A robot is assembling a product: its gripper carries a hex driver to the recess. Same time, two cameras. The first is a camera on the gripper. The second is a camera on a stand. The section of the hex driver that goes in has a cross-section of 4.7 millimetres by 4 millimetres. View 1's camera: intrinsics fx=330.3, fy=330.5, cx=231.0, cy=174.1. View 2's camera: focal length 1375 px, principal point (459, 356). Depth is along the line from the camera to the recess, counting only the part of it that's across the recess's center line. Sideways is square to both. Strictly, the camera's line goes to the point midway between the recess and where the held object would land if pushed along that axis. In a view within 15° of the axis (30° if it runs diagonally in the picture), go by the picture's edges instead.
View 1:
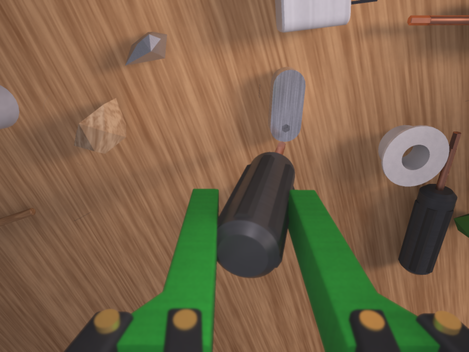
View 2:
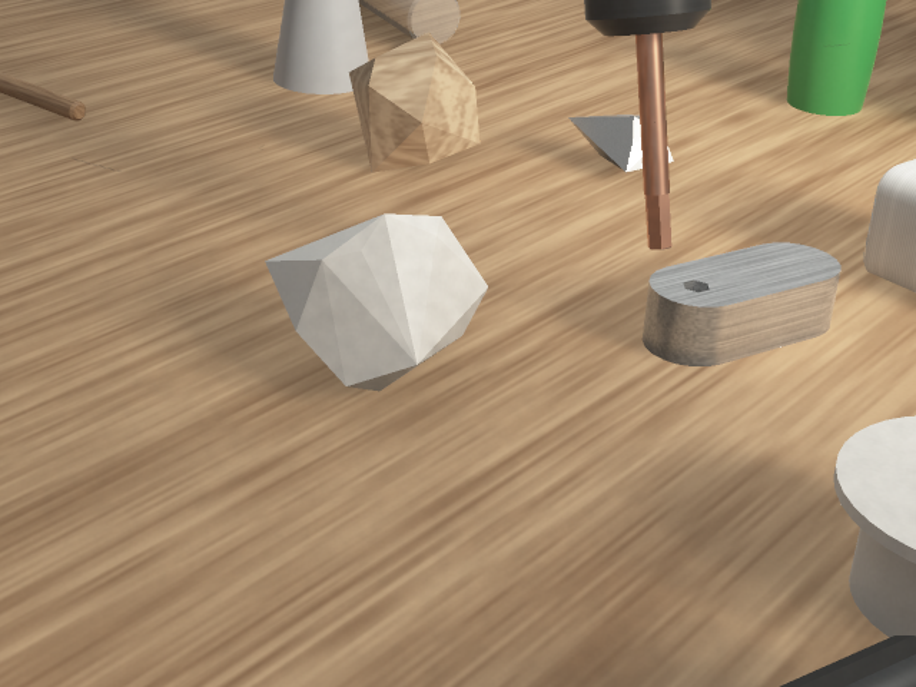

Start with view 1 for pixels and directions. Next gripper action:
Tilt the hex driver's tail end 13 degrees right and 8 degrees to the far side, pivoting on its tip. Shift the hex driver 6.1 mm right and 5.1 mm to the near side. Then guide it straight in.
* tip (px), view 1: (281, 144)
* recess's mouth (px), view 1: (285, 128)
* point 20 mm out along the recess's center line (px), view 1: (291, 139)
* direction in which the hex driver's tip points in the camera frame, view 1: [0.25, -0.41, 0.88]
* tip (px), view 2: (659, 247)
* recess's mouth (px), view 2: (696, 286)
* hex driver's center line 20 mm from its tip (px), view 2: (654, 137)
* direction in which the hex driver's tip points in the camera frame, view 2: [0.09, 0.96, 0.27]
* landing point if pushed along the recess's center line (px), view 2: (655, 287)
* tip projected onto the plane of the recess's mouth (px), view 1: (279, 140)
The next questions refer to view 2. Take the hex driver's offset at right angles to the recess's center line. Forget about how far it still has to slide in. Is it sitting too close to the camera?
Yes
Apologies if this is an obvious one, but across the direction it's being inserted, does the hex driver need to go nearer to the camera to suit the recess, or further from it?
further
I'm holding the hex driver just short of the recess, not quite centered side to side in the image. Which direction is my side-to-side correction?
Rightward.
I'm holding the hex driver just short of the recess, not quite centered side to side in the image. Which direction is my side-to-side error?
Leftward.
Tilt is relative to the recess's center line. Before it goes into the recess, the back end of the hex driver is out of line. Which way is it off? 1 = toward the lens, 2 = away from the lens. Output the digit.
2
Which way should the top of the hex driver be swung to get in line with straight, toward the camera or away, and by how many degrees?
Toward the camera, 12°
